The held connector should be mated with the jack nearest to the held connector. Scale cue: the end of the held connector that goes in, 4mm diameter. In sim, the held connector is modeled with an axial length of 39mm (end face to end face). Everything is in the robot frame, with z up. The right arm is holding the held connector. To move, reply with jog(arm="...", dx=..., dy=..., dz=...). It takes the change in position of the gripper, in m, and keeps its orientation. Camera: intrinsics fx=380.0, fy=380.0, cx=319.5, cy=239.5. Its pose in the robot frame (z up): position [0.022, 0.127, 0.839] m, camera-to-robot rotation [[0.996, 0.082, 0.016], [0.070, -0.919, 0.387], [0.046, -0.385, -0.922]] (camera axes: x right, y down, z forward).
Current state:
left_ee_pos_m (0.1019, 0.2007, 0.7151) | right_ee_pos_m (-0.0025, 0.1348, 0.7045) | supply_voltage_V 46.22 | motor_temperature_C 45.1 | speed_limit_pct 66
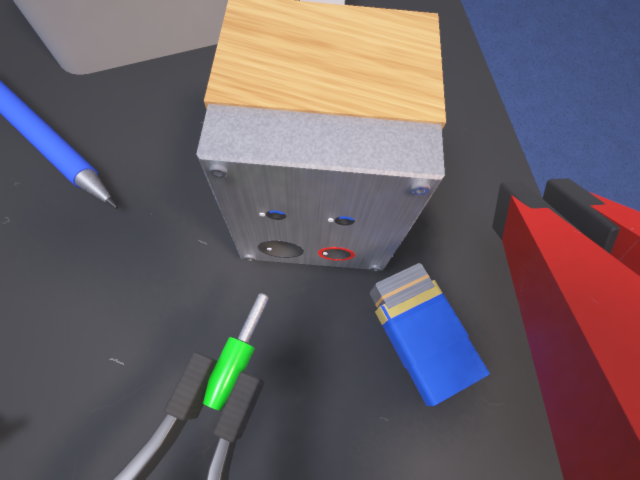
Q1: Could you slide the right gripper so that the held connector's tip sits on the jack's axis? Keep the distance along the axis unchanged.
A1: jog(arm="right", dx=0.0015, dy=0.0000, dz=0.0078)
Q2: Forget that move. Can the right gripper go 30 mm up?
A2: jog(arm="right", dx=0.0000, dy=0.0000, dz=0.0300)
